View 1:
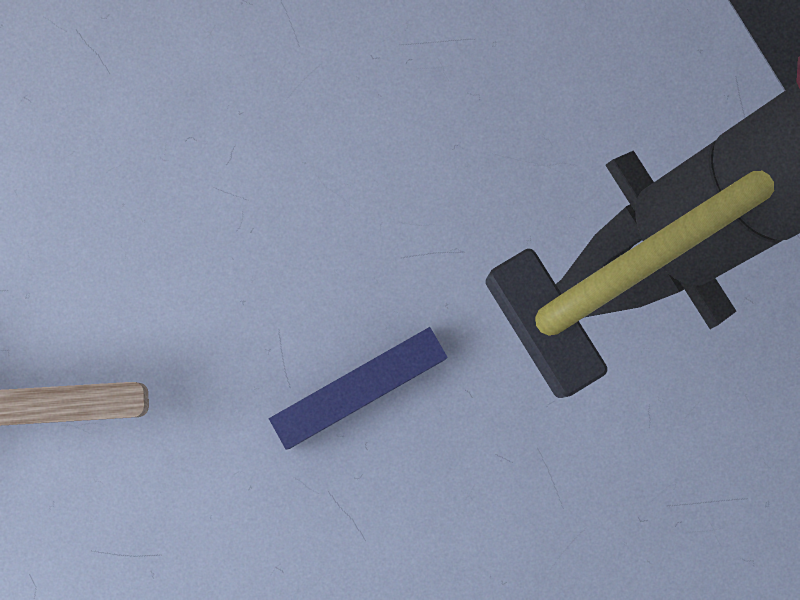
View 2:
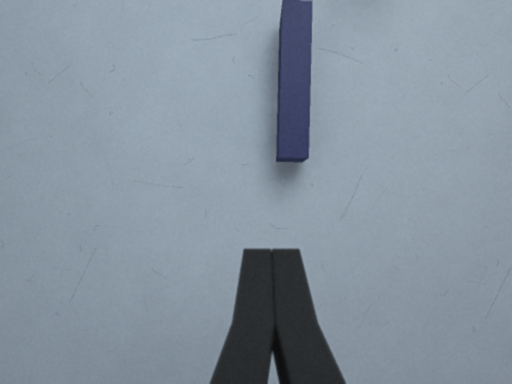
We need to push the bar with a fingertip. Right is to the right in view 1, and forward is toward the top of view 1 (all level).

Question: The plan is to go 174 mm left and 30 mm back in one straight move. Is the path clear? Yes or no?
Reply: Yes
